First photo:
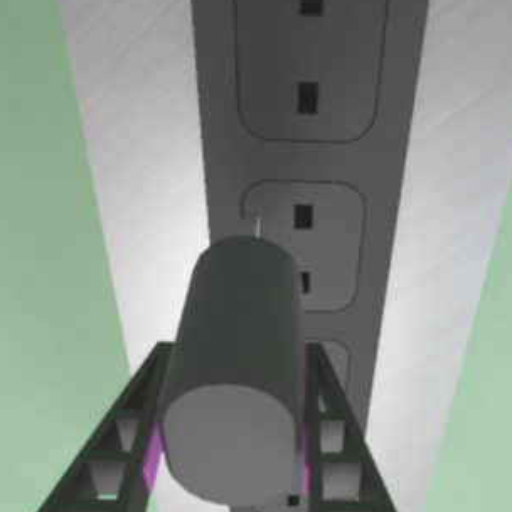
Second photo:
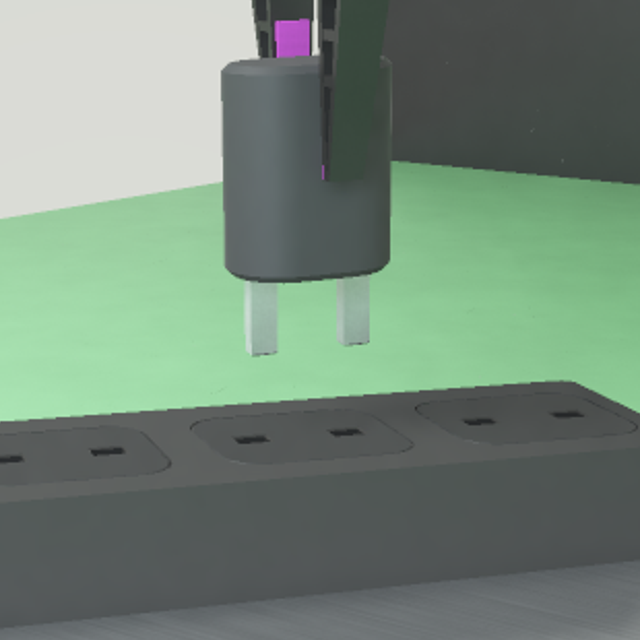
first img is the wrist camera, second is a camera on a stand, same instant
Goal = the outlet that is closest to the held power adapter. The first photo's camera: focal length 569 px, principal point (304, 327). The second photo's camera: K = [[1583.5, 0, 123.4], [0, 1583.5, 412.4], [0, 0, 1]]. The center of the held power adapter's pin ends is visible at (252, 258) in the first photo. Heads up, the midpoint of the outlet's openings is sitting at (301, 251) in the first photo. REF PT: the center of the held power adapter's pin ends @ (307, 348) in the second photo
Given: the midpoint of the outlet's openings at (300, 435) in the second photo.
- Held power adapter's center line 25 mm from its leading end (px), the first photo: (246, 317)
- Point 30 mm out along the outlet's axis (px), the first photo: (302, 310)
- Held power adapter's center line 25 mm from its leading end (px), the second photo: (307, 238)
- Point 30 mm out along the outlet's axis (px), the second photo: (304, 301)
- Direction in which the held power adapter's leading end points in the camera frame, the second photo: [0.04, 0.96, 0.29]
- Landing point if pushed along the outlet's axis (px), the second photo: (305, 416)
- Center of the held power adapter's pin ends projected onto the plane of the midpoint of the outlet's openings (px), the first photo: (256, 230)

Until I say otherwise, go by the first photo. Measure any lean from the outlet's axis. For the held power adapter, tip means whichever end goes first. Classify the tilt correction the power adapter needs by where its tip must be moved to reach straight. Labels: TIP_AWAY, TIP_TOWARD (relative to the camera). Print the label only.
TIP_AWAY

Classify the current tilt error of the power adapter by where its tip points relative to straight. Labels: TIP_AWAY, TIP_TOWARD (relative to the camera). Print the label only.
TIP_TOWARD

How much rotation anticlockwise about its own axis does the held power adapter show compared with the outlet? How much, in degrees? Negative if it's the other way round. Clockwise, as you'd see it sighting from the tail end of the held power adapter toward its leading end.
1

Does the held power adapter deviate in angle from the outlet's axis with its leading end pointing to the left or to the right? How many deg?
0°

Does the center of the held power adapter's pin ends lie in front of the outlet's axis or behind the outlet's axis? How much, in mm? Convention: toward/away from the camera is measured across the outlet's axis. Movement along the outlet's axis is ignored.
In front, 5.8 mm

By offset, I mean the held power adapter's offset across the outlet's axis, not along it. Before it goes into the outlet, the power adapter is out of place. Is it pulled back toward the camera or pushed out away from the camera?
Pulled back
